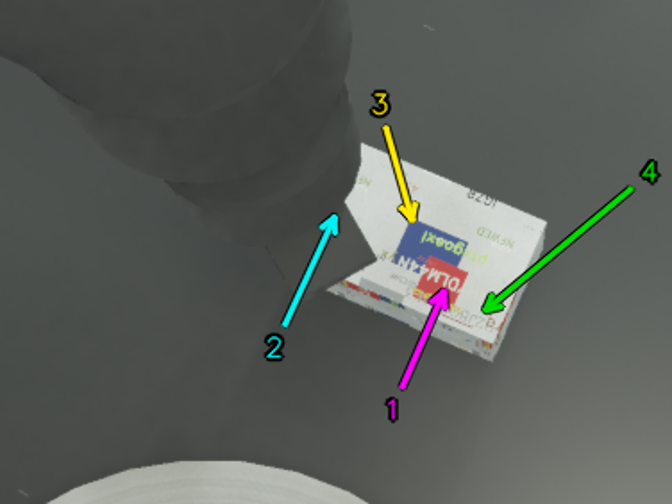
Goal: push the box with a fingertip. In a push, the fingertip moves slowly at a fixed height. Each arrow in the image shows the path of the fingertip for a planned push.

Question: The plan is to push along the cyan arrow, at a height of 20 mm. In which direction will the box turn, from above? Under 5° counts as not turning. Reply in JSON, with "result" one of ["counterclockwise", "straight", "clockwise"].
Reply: {"result": "clockwise"}
